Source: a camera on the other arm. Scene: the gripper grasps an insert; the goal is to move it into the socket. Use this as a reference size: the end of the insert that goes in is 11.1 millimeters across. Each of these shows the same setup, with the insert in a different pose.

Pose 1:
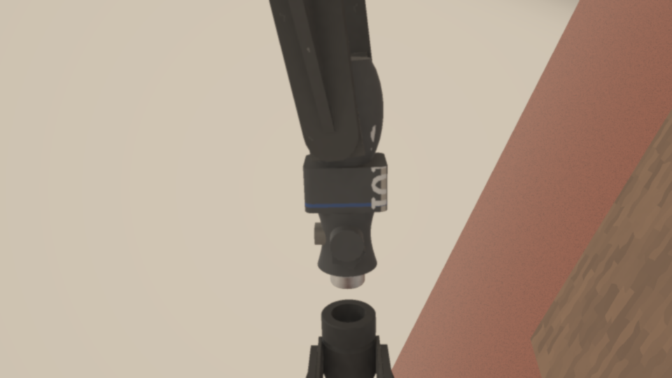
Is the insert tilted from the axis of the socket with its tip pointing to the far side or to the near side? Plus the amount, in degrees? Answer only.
0°
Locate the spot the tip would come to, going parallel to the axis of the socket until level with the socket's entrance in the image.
(348, 312)
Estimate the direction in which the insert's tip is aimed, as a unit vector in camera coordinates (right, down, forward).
[0.03, 0.95, 0.31]

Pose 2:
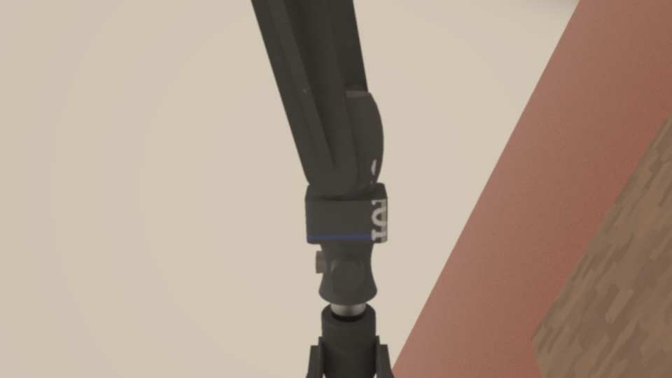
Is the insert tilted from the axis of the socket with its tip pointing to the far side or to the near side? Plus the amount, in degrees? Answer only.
0°
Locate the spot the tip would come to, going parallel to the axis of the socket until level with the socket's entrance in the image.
(348, 312)
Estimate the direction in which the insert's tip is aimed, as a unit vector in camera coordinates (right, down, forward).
[0.02, 0.95, 0.32]

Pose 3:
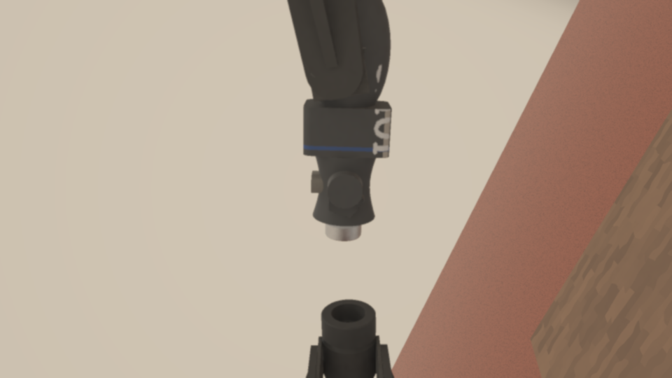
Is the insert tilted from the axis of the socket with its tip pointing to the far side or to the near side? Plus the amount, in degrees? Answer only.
1° to the near side
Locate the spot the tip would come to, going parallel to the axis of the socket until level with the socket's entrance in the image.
(345, 315)
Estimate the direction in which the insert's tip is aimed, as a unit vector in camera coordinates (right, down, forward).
[-0.03, 0.95, 0.30]

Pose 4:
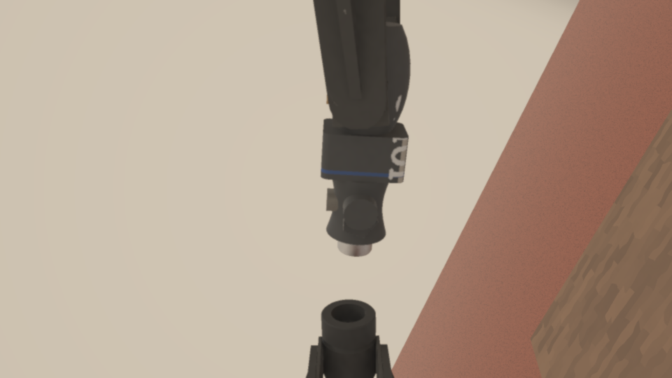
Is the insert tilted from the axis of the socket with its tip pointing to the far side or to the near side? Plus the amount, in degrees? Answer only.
5° to the far side
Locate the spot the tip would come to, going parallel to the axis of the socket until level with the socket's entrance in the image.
(355, 307)
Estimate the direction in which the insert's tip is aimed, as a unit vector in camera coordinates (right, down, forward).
[-0.06, 0.92, 0.39]

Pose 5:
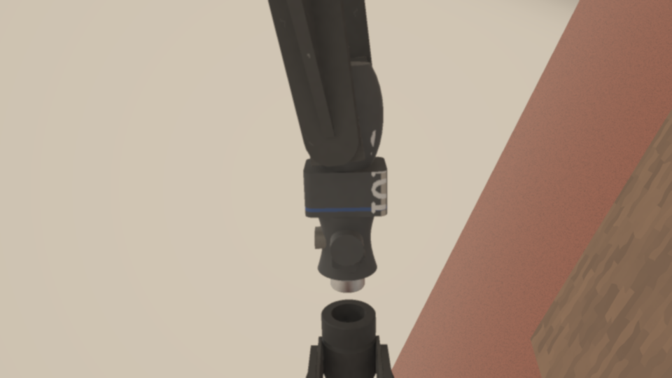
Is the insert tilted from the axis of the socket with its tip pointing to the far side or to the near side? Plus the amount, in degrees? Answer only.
0°
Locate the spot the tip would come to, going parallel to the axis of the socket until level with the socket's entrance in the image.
(348, 312)
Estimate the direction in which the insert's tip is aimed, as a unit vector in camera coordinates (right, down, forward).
[0.03, 0.95, 0.31]

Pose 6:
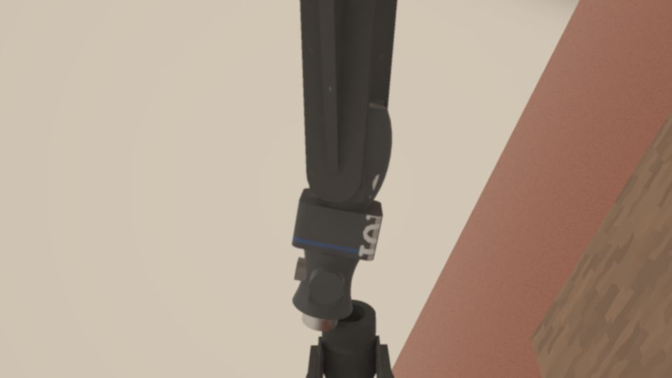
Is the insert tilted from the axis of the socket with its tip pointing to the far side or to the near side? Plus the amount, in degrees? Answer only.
3° to the near side
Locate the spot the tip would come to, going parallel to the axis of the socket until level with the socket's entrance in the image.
(319, 325)
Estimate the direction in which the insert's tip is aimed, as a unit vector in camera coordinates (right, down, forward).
[-0.18, 0.95, 0.26]

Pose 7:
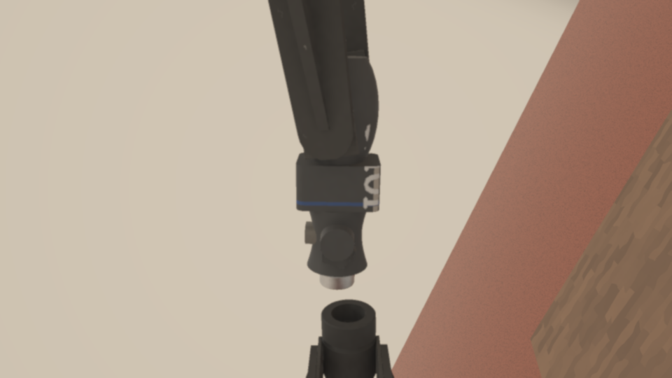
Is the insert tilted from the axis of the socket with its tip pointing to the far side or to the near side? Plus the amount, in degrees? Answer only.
1° to the near side
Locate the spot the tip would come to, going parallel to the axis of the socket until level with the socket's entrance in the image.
(337, 315)
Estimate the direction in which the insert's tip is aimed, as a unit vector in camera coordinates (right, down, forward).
[-0.01, 0.96, 0.29]

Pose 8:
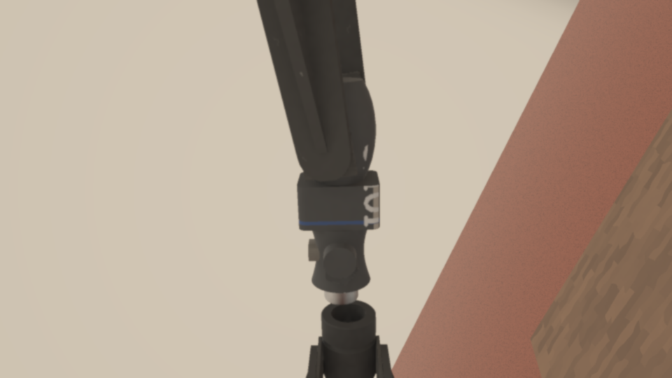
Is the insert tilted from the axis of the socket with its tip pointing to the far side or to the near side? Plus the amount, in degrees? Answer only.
1° to the near side
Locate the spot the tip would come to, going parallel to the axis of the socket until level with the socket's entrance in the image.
(341, 312)
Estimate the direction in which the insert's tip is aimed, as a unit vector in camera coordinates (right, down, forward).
[0.03, 0.95, 0.30]
